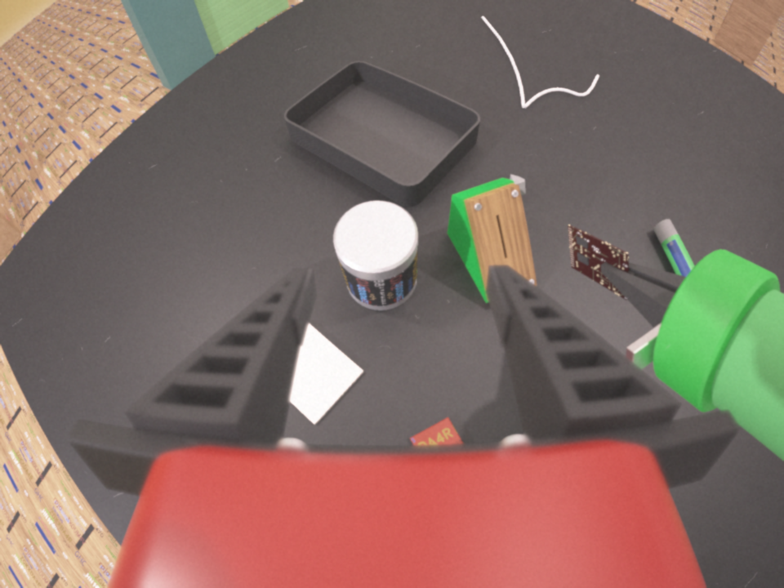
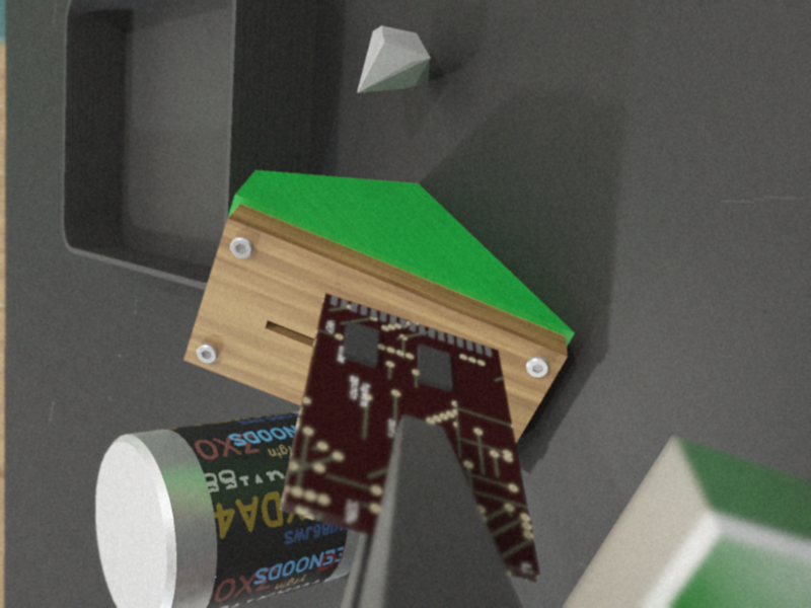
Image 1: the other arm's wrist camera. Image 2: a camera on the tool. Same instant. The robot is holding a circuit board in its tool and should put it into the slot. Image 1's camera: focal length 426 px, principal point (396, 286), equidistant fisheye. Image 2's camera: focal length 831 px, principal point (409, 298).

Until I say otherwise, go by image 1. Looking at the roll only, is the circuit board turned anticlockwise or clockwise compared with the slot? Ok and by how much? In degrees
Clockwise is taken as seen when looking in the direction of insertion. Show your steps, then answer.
Across its leading end, its midline runs from (568, 225) to (571, 266)
Matched to the slot, that would run from (568, 224) to (571, 267)
So it's rolled about 1° anticlockwise
Final answer: 1° anticlockwise
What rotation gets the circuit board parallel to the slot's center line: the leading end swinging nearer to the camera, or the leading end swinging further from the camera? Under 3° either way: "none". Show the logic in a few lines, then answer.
Leading end at (570, 246)
30 mm back along its center line: (597, 260)
If it were straight, that would be at (595, 257)
The difference has a component of 3.0 px further from the camera
At about 0.97 px/mm, that's 3.0 / 0.97 = 3.1 mm
Its rear end leans asin(3.1 / 30) = 6° that way, so its leading end points nearer to the camera
Final answer: Further
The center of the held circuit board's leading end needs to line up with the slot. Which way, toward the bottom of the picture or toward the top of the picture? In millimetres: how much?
15.6 mm down
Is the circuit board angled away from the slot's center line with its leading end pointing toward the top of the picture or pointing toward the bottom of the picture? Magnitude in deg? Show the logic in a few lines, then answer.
Leading end at (570, 246)
30 mm back along its center line: (597, 260)
If it were straight, that would be at (595, 257)
The difference has a component of 1.8 px toward the bottom of the picture
At about 1.41 px/mm, that's 1.8 / 1.41 = 1.3 mm
Its rear end leans asin(1.3 / 30) = 2° that way, so its leading end points toward the top of the picture
Final answer: 2° up
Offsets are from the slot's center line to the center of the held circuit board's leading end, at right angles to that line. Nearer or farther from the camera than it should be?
farther
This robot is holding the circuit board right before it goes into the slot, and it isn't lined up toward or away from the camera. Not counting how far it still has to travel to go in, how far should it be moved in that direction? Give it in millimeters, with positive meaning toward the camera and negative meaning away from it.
+36.0 mm
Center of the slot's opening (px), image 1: (502, 237)
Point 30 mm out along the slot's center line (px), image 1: (521, 246)
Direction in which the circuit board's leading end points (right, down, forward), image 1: [-0.34, -0.40, 0.85]
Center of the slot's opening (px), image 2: (334, 351)
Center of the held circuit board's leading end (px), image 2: (412, 324)
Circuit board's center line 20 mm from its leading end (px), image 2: (412, 379)
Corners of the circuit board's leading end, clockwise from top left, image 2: (325, 292), (498, 349), (495, 355), (322, 298)
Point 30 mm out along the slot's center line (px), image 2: (308, 420)
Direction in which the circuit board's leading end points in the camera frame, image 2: [0.00, -0.46, 0.89]
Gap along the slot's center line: 37.9 mm
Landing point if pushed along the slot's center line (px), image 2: (429, 246)
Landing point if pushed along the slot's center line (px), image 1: (542, 234)
